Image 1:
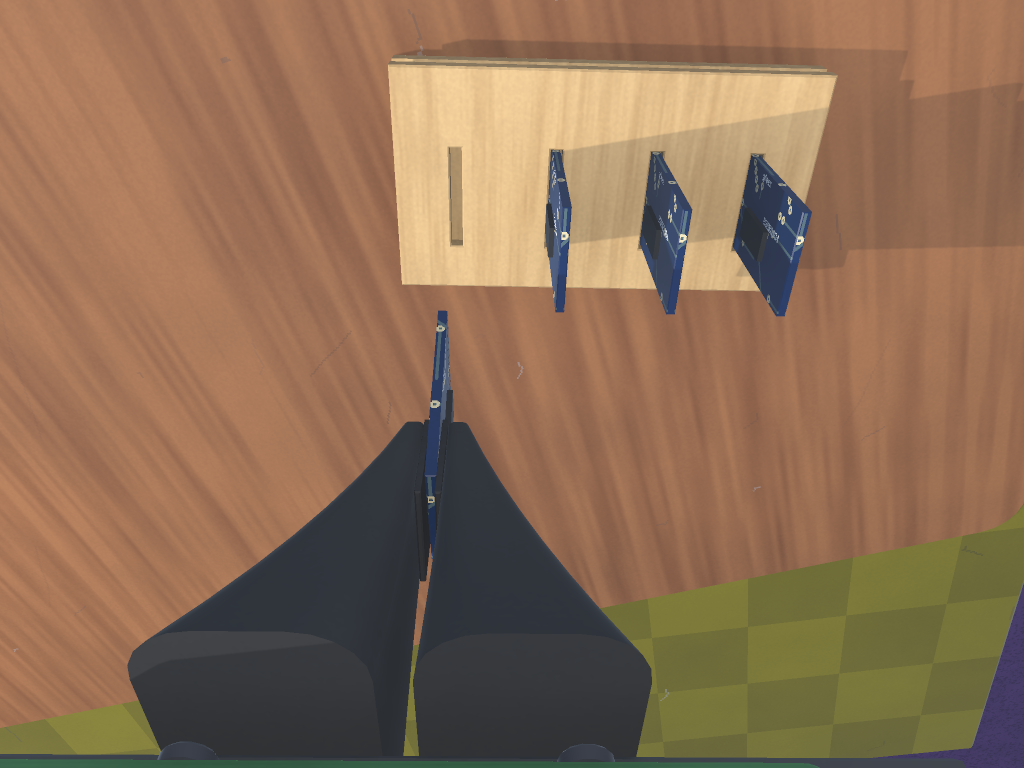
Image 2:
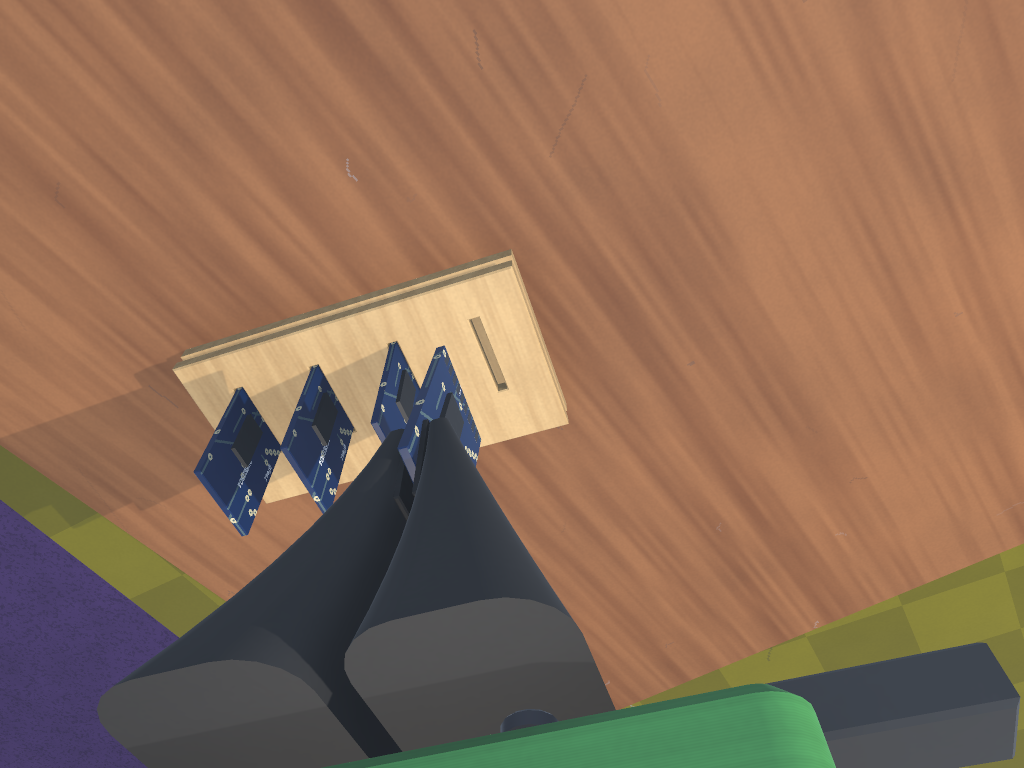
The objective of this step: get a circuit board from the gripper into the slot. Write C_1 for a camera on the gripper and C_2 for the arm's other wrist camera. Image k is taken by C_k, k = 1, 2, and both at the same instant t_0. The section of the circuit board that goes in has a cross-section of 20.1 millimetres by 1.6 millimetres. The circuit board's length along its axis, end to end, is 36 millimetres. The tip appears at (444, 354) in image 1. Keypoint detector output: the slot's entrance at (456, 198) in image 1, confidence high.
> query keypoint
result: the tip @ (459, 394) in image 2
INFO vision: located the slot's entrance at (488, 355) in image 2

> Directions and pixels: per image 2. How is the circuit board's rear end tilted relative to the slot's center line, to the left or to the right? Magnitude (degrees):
left, 4 degrees
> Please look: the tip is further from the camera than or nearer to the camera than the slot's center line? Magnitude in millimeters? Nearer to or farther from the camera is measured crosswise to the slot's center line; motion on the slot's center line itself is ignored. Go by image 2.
nearer, 14.2 mm
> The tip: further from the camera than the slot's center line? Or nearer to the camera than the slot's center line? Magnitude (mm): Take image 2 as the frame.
nearer, 14.2 mm
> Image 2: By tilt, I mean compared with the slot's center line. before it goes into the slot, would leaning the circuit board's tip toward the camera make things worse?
no
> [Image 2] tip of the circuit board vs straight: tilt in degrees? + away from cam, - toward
+8°
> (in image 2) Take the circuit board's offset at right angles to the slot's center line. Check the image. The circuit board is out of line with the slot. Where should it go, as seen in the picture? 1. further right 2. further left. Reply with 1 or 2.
1
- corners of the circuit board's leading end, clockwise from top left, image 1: (438, 309), (447, 310), (451, 394), (442, 394)
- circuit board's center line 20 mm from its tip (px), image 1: (439, 438)
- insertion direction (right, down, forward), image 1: [-0.01, -0.56, 0.83]
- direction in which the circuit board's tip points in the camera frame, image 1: [-0.02, -0.69, 0.72]
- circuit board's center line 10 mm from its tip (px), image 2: (452, 419)
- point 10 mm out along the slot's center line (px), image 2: (487, 379)
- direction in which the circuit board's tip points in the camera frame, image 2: [0.06, -0.43, 0.90]
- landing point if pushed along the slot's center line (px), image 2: (467, 301)
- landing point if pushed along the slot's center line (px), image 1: (456, 266)
